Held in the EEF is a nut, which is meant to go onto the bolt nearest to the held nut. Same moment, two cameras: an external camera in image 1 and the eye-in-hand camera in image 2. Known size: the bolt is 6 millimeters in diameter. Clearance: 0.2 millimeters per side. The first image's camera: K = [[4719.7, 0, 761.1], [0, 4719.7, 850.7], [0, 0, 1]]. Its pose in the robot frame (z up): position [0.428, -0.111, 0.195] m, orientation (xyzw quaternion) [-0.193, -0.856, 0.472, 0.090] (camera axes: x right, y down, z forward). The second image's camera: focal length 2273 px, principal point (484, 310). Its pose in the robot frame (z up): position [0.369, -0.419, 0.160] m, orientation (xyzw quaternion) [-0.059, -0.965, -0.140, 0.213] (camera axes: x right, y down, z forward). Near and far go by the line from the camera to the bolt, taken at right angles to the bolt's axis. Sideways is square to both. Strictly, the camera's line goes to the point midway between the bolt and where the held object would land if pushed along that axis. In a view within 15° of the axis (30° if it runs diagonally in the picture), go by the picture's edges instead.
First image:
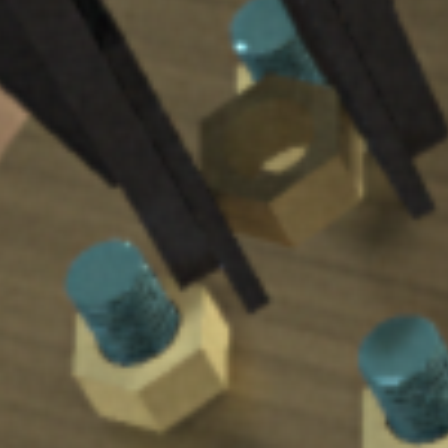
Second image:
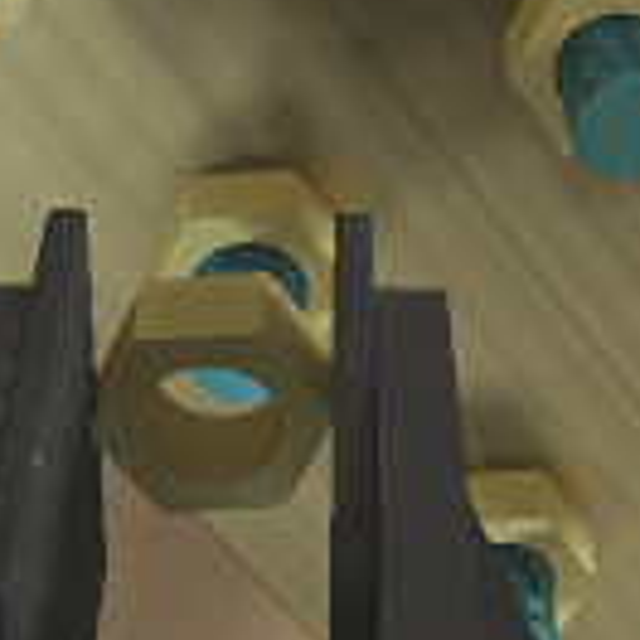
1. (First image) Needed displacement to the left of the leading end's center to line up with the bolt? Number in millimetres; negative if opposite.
-0.8
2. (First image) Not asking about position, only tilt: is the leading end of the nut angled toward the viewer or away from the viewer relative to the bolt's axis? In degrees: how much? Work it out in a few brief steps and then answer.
Leading end at (295, 185)
10 mm back along its center line: (241, 90)
If it were straight, that would be at (242, 85)
The difference has a component of 3.6 px toward the viewer
At about 10.76 px/mm, that's 3.6 / 10.76 = 0.3 mm
Its back end leans asin(0.3 / 10) = 2° that way, so its leading end points away from the viewer
Answer: Away, 2 degrees
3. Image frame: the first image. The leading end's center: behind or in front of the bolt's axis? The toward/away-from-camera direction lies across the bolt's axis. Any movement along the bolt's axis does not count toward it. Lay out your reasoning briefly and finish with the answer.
The first image: leading end at (295, 185), bolt at (397, 347)
The second image: leading end at (219, 359), bolt at (243, 360)
Let g be the gap along the axis, d the offset away from the first image's camera, and s the offset to the right in the first image
s ≈ -0.8 mm
In the first image it looks 12.5 mm out along the axis: 0.69 g + 0.73 d = 12.5
In the second image it looks 0.0 mm out along the axis: 0.55 g - 0.83 d - 0.03 s = 0.0
Solving: g = 10.6 mm, d = 7.1 mm
Answer: Behind
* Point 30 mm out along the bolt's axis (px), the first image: (238, 51)
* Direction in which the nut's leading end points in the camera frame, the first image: [0.27, 0.49, 0.83]
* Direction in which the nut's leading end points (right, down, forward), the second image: [-0.02, -0.56, 0.83]
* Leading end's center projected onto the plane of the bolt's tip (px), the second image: (230, 241)
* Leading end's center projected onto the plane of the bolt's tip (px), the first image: (350, 285)
